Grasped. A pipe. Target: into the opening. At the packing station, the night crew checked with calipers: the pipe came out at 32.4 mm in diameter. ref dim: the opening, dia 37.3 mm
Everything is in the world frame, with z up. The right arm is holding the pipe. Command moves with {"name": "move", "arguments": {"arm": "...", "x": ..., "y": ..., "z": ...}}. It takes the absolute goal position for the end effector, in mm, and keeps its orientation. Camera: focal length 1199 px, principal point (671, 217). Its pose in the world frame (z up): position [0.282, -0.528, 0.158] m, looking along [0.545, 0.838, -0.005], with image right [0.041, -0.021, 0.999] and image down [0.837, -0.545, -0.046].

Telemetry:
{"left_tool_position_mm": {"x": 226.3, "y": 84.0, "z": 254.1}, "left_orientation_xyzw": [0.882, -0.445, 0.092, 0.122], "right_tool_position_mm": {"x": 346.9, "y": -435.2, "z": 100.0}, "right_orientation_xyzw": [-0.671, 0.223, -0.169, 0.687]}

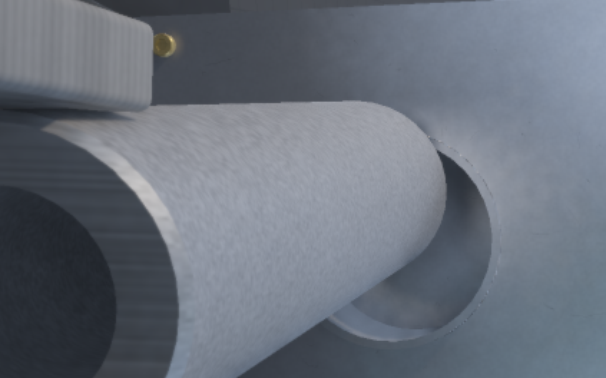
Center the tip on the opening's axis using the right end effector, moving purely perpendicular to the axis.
{"name": "move", "arguments": {"arm": "right", "x": 354.8, "y": -440.2, "z": 105.2}}
